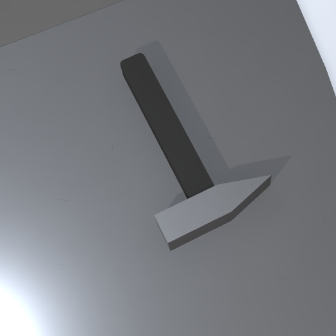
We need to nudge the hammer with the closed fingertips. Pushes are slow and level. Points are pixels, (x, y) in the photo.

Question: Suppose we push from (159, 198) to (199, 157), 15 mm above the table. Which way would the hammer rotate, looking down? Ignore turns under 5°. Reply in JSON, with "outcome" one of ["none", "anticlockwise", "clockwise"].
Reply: {"outcome": "clockwise"}
